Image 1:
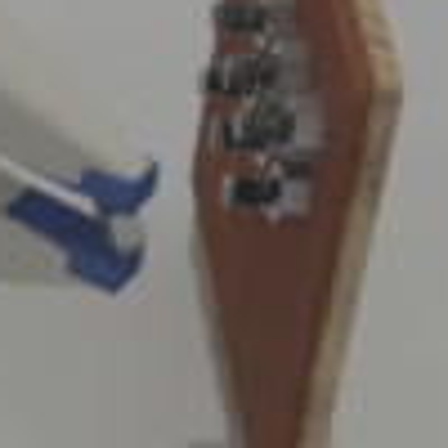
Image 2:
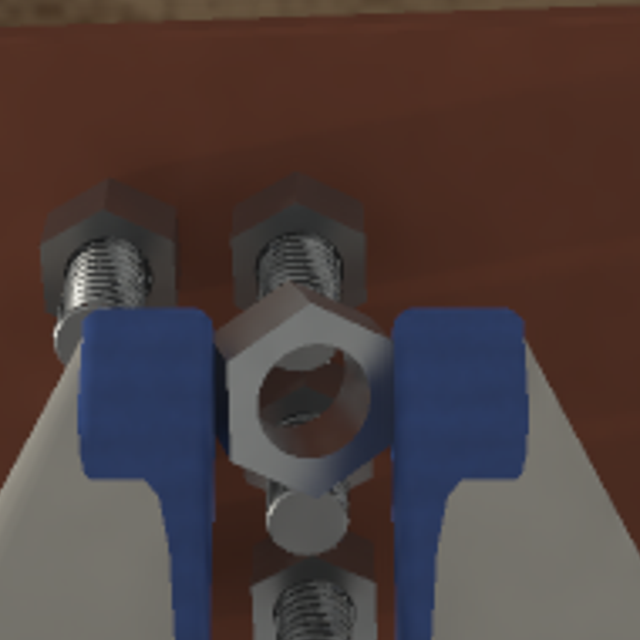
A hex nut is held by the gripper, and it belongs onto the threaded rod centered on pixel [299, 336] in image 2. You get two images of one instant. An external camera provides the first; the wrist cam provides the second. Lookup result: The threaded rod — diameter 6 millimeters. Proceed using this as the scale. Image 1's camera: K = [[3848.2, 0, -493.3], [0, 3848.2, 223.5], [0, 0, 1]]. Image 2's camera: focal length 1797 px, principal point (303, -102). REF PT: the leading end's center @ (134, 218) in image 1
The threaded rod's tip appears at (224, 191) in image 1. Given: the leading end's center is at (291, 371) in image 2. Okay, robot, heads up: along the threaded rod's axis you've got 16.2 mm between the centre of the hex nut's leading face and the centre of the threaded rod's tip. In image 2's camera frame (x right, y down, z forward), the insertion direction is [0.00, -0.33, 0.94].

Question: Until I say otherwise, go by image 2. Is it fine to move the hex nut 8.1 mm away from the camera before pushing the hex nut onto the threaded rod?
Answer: Not yet. Tilt the hex nut's tail end 15 degrees left and 15 degrees away from the camera, pivoting on its leading end. Then make that move, and slide it straight on.

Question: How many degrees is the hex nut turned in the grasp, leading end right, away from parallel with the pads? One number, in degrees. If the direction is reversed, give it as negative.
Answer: -15

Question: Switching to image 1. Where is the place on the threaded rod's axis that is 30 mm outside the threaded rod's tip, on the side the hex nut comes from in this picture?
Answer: (47, 185)

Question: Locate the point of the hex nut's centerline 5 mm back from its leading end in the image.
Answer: (106, 228)

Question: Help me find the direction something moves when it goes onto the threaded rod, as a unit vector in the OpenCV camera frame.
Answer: [1.00, 0.03, 0.01]

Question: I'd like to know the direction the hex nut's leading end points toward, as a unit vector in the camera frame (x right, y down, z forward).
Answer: [0.94, -0.33, 0.04]

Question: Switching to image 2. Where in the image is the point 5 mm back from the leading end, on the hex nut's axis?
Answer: (313, 400)

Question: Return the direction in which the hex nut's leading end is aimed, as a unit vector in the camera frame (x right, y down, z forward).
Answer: [-0.25, -0.07, 0.97]

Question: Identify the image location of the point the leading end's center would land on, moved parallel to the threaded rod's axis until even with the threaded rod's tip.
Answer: (292, 230)

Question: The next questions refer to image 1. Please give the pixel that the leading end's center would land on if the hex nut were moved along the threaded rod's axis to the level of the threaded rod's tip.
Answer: (231, 221)
